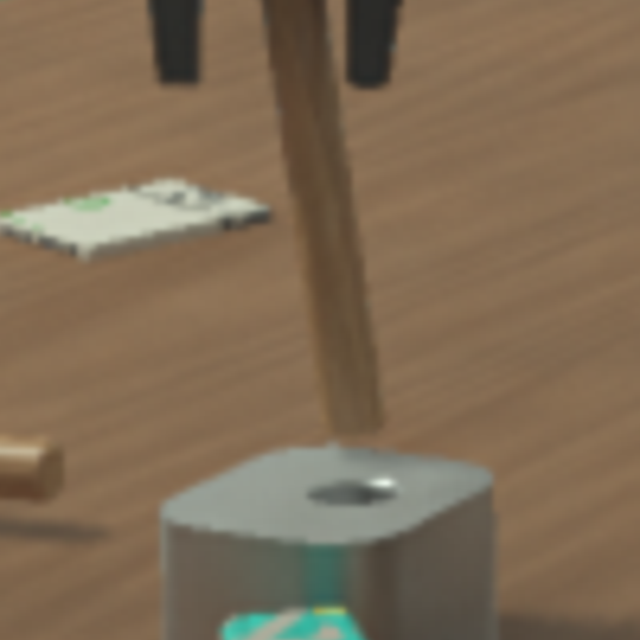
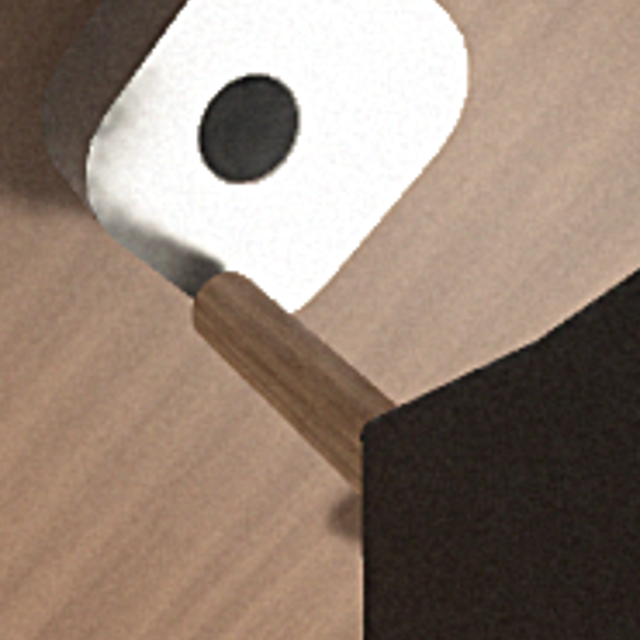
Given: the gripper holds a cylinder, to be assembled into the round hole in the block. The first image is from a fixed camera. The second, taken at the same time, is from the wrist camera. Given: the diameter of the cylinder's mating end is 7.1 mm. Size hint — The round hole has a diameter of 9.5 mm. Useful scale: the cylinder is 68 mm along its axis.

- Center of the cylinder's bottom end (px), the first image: [355, 430]
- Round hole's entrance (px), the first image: [354, 492]
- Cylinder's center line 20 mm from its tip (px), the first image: [329, 253]
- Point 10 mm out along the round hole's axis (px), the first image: [352, 400]
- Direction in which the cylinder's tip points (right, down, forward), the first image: [0.13, 0.99, 0.09]
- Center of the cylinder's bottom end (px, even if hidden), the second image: [222, 304]
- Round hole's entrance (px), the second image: [249, 130]
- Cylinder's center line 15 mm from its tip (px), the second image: [295, 371]
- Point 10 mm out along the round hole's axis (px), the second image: [288, 163]
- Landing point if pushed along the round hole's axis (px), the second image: [214, 295]
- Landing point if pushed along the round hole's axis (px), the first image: [356, 451]

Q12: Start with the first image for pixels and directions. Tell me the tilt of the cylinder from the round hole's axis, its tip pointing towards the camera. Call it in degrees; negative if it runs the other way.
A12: +1

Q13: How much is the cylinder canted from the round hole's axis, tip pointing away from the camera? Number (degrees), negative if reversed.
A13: -1

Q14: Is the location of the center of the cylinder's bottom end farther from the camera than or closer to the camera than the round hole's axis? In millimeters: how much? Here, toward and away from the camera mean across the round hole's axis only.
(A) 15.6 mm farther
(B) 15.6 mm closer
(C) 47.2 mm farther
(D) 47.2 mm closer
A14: A

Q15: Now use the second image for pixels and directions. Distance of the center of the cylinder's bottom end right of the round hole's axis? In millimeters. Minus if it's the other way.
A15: -1.9

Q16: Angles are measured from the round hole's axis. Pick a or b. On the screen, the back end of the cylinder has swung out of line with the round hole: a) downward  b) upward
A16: a
